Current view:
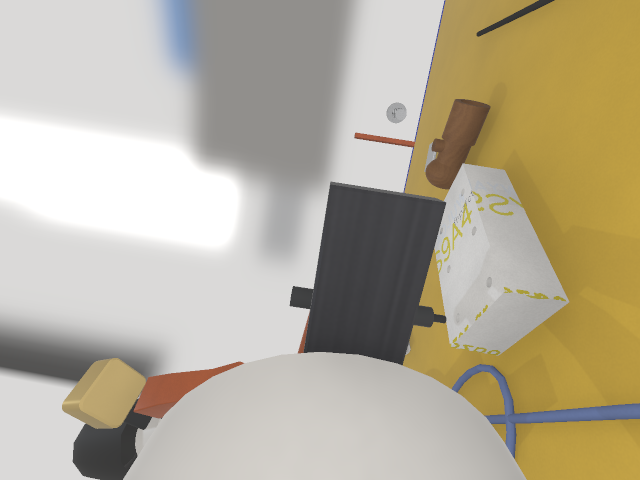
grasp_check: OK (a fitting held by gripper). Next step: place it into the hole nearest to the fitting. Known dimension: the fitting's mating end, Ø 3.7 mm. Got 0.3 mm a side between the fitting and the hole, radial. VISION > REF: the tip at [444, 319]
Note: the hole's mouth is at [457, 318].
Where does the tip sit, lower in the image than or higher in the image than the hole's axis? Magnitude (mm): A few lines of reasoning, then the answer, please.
Tip at [444, 319], hole at [457, 318]
Gap along the axis ≈ 4.4 mm
Pushed straight in, it lands at [453, 321]
Its miss has a component of 3.7 px down in the image
Scale that way ≈ 2.15 px/mm
Offset = 3.7 / 2.15 = 1.7 mm
Final answer: 1.7 mm lower
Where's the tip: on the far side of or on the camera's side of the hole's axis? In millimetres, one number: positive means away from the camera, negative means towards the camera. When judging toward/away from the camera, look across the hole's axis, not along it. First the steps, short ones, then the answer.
Tip at [444, 319], hole at [457, 318]
Gap along the axis ≈ 4.4 mm
Pushed straight in, it lands at [453, 321]
Its miss has a component of 3.9 px away from the camera
Scale that way ≈ 0.95 px/mm
Offset = 3.9 / 0.95 = 4.1 mm
Final answer: 4.1
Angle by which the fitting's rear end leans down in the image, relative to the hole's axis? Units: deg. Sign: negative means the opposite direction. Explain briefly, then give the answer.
Tip at [444, 319]
50 mm back along its center line: [342, 303]
If it were straight, that would be at [342, 301]
The difference has a component of 1.9 px down in the image
At about 2.11 px/mm, that's 1.9 / 2.11 = 0.9 mm
Its rear end leans asin(0.9 / 50) = 1° that way, so its tip points up in the image
Final answer: 1
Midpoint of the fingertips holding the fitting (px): [328, 299]
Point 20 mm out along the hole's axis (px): [415, 310]
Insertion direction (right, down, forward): [0.99, 0.16, -0.03]
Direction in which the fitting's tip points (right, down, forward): [0.99, 0.15, 0.01]
